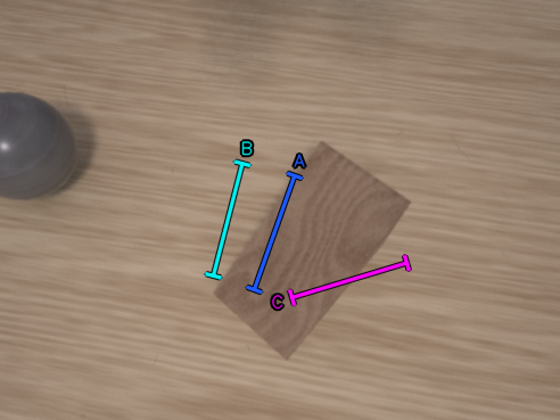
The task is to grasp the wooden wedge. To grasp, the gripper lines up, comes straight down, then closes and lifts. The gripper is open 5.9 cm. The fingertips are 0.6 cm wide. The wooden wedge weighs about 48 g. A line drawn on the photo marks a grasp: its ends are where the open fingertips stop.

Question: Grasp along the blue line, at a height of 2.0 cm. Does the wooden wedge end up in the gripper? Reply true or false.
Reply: false
